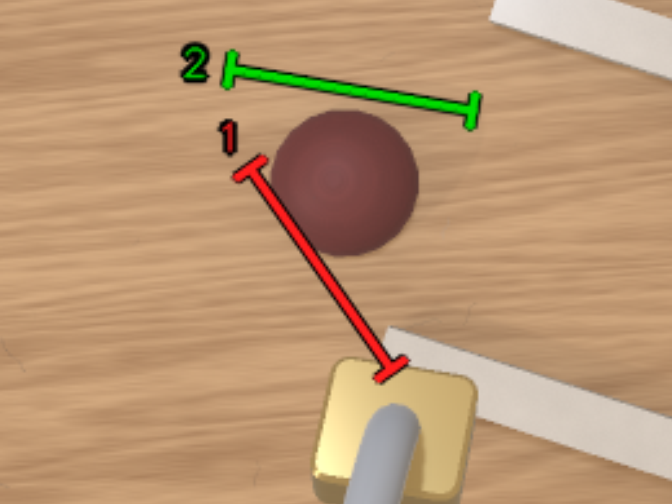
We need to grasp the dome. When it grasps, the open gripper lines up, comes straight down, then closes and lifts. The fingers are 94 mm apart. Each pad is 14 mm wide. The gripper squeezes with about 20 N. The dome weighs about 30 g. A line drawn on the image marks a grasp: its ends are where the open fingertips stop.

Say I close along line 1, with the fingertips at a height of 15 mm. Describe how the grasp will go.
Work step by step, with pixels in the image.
Open fingertips: (250, 168) and (391, 369)
Way in: clear.
The fingers overlap it by 8 mm from their tips.
They only catch its edge, so the first finger pushes it aside.
Answer: A finger catches its edge, and pushes it aside.
